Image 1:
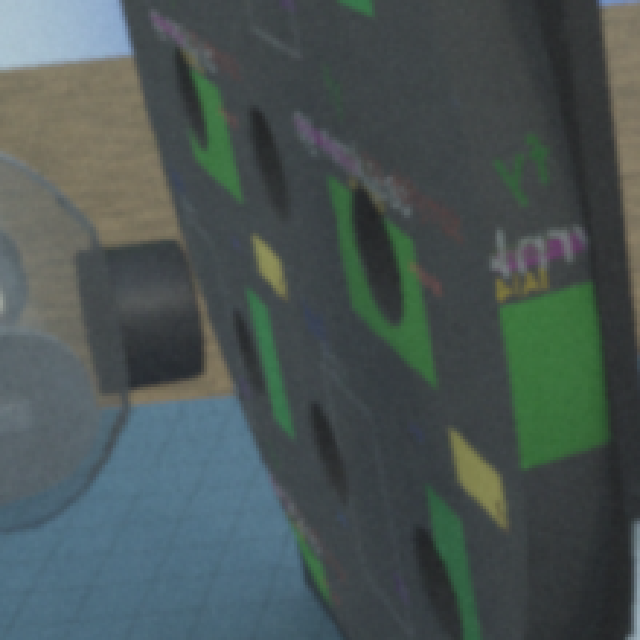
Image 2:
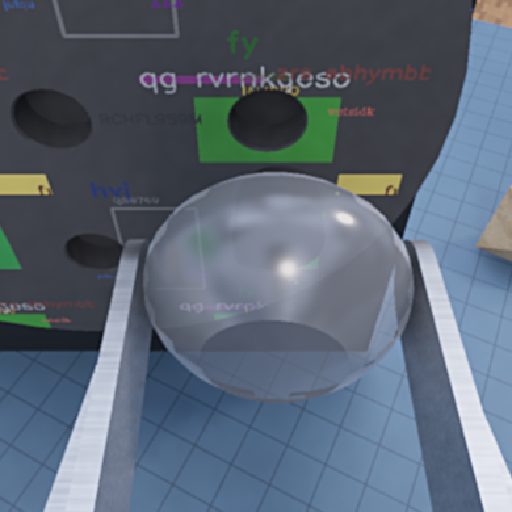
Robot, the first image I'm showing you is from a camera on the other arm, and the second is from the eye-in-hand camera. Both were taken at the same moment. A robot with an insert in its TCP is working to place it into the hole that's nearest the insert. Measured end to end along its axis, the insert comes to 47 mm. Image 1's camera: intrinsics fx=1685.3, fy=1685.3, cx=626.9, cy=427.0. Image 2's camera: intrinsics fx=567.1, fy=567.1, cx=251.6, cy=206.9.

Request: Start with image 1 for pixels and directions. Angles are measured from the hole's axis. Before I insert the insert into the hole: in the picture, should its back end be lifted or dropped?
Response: Dropped
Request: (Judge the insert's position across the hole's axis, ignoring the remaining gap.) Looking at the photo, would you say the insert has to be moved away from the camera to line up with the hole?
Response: Yes
